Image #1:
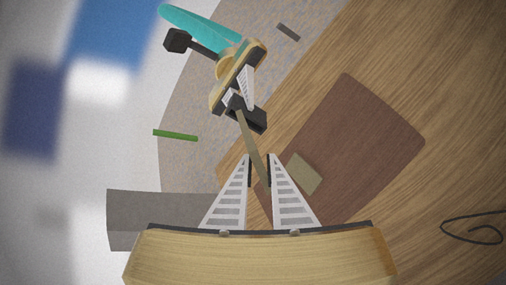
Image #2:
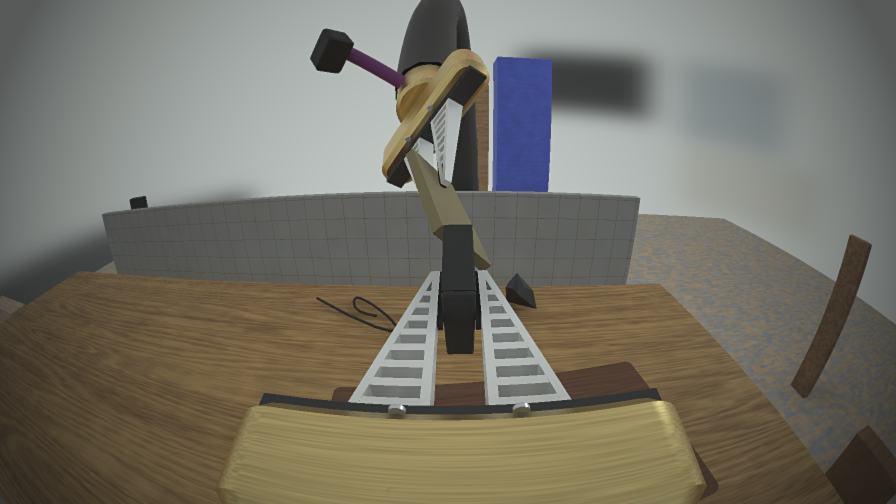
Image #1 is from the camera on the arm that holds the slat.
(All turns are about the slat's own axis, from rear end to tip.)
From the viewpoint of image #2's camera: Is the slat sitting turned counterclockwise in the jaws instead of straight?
No

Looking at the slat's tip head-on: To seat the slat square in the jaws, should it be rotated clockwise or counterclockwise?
Counterclockwise

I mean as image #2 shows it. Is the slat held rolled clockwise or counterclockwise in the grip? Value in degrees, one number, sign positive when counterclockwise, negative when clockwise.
-18

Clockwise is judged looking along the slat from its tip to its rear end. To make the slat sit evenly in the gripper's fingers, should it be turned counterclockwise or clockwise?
Counterclockwise

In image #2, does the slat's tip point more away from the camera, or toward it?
Toward
